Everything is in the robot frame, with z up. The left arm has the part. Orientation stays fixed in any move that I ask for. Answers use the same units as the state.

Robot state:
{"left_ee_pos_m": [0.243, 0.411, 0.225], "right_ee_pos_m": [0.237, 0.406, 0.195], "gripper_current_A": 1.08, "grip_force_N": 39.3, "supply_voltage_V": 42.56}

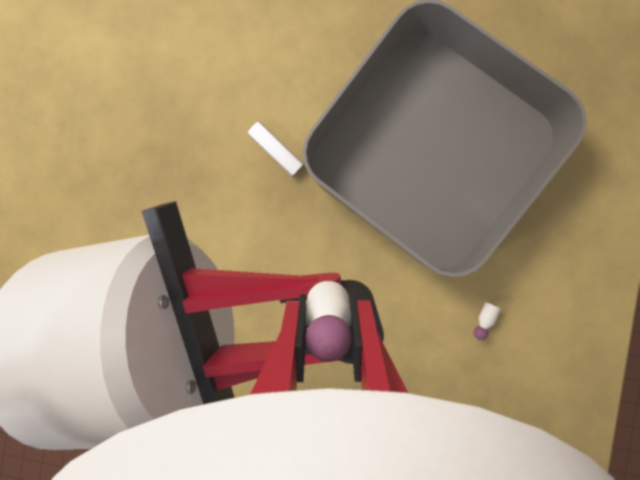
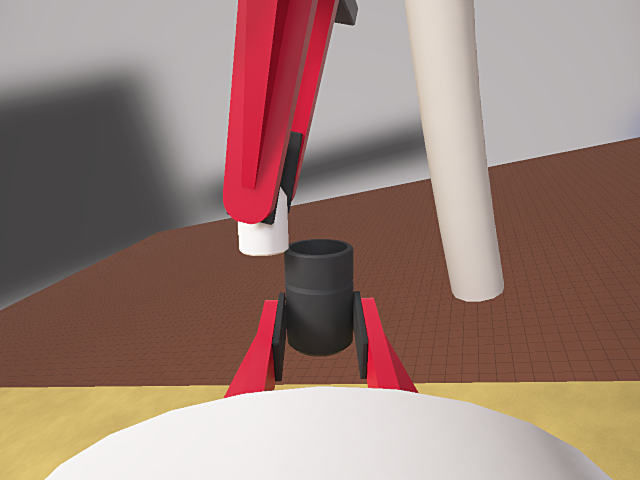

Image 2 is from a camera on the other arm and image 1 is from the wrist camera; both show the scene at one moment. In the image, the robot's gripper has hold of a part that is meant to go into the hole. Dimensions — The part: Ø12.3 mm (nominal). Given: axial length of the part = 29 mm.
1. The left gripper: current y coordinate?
0.411

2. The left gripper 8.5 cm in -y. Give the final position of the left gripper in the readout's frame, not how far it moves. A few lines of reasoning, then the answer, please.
Now at [0.243, 0.411, 0.225]
Move by [0.000, -0.085, 0.000]
x: 0.243 + 0.000 = 0.243
y: 0.411 - 0.085 = 0.326
z: 0.225 + 0.000 = 0.225
So: [0.243, 0.326, 0.225]

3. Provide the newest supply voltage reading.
42.56 V
